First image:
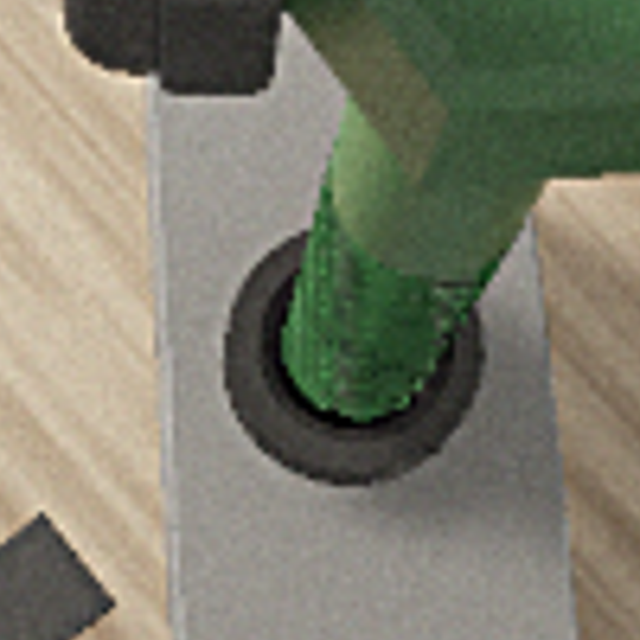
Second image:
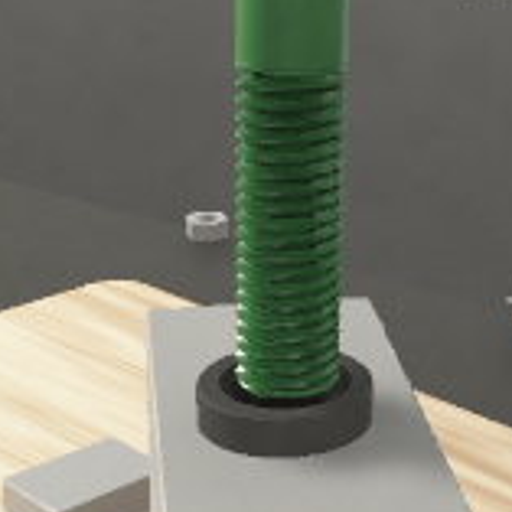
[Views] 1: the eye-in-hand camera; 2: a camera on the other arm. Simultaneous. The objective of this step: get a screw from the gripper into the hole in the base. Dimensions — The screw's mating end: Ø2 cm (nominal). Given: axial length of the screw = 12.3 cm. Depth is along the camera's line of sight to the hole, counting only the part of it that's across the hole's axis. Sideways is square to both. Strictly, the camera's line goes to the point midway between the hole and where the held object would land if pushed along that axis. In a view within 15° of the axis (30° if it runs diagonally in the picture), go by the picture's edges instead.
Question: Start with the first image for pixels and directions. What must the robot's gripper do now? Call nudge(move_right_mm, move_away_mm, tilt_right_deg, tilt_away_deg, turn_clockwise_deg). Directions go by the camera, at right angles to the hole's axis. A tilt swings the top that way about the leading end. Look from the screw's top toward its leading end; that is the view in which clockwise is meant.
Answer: nudge(-0.4, -0.1, 0, 0, 0)
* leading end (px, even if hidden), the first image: [359, 345]
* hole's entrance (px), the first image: [356, 345]
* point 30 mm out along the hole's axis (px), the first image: [385, 279]
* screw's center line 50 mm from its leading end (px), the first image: [412, 223]
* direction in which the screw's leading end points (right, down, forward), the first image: [0.06, 0.39, 0.92]
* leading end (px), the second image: [288, 378]
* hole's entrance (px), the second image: [286, 379]
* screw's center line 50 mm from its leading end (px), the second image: [290, 132]
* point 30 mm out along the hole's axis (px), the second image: [287, 235]
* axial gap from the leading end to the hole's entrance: 0.2 mm
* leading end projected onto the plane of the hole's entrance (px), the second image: [288, 379]
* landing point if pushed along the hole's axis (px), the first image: [359, 345]
